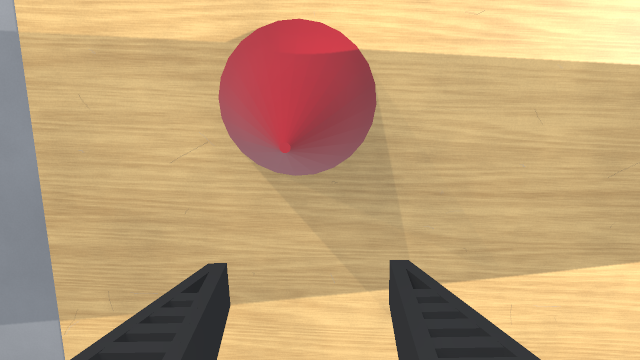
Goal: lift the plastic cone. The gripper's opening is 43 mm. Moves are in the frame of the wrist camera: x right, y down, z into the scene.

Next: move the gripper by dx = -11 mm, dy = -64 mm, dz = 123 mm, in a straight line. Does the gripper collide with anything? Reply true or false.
true

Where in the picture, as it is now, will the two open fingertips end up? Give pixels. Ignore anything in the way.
[248, 107] and [335, 105]

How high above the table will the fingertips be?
-1 mm

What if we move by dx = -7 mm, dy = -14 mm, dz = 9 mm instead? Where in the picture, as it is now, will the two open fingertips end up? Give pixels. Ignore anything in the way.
[210, 229] and [362, 226]

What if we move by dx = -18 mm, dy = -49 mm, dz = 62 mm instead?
[209, 125] and [322, 122]

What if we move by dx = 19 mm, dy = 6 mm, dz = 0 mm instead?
[301, 308] and [462, 305]

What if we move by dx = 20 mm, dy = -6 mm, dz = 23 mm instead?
[306, 252] and [446, 249]

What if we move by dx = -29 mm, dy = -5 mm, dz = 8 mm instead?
[131, 262] and [283, 260]

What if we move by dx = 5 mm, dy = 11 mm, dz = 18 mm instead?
[255, 310] and [398, 308]

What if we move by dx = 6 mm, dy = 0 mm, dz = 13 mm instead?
[258, 275] and [405, 273]
